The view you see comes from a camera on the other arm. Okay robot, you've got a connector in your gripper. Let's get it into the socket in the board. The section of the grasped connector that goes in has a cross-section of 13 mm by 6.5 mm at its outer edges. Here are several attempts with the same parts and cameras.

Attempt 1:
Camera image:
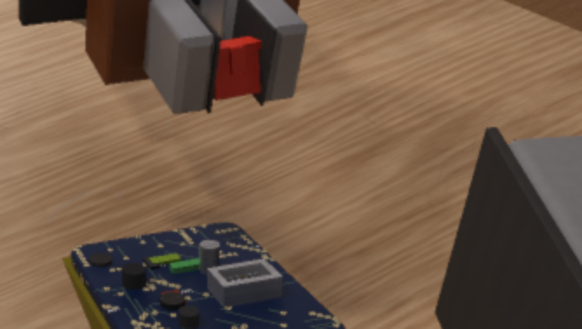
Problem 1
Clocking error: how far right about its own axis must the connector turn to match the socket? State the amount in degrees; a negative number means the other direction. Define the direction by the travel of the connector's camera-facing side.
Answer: 0
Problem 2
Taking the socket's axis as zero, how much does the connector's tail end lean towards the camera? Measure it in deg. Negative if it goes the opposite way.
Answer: -1

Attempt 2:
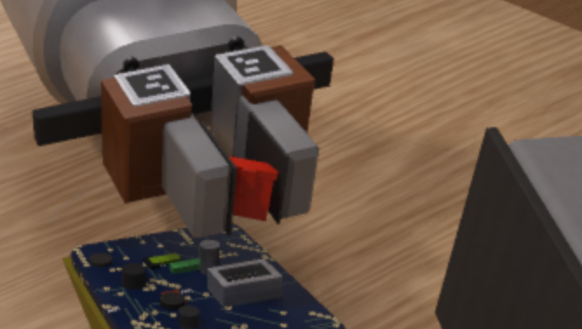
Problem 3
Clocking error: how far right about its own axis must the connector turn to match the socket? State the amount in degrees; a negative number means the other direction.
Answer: 31
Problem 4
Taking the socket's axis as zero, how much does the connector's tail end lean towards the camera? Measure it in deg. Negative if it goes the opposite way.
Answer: -4
